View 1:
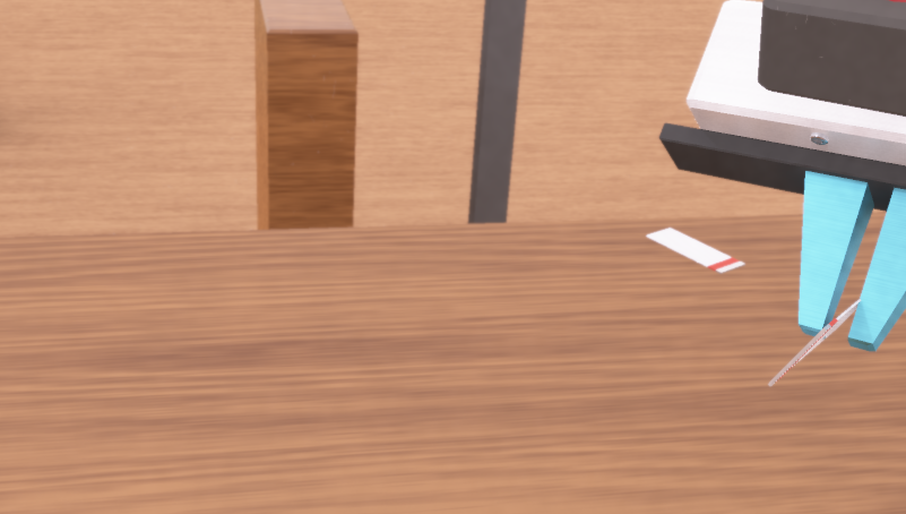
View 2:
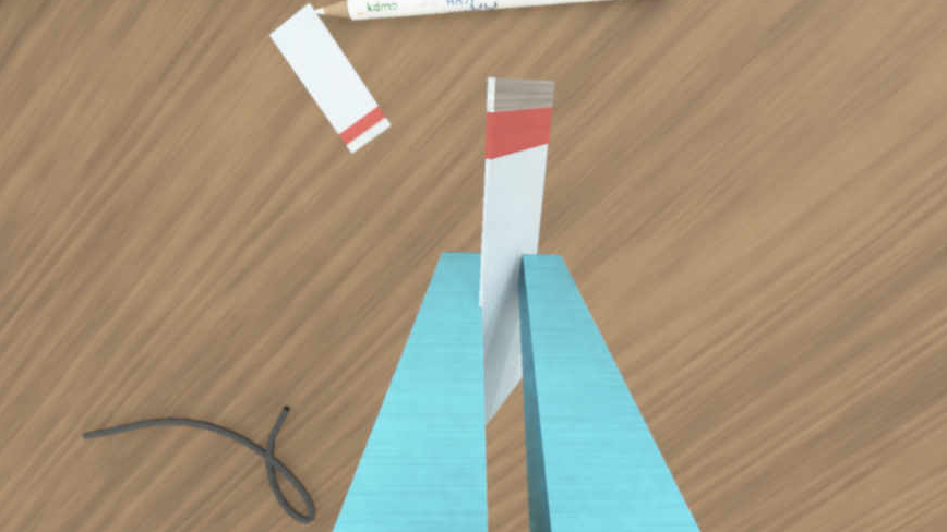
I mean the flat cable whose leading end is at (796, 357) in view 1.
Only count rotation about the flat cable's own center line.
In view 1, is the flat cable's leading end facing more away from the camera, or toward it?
toward
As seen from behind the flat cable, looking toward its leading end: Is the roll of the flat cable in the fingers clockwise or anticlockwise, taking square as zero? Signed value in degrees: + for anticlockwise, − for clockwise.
30.7
